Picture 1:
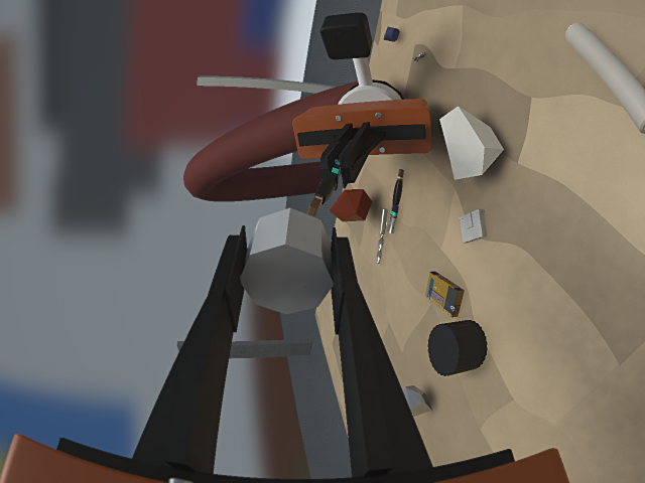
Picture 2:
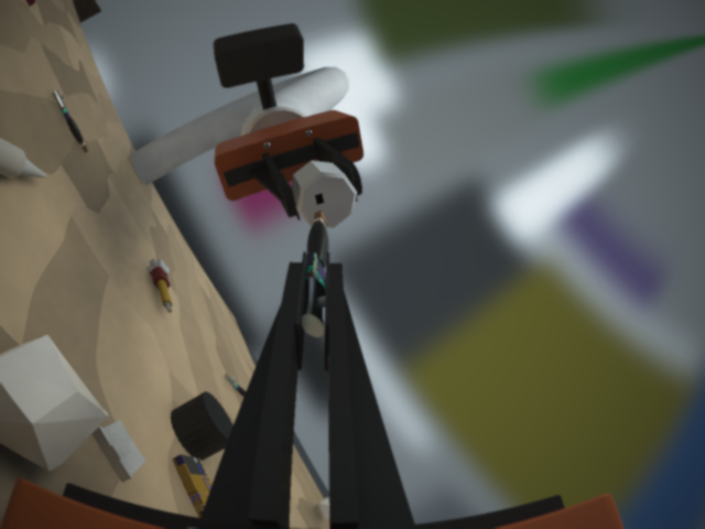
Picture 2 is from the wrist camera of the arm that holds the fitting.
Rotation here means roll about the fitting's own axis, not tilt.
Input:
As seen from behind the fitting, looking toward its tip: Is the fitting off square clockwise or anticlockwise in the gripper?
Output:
anticlockwise

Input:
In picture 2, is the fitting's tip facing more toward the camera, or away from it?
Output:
away

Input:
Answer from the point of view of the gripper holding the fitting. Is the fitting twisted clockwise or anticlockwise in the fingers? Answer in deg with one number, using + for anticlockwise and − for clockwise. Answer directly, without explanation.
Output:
+23
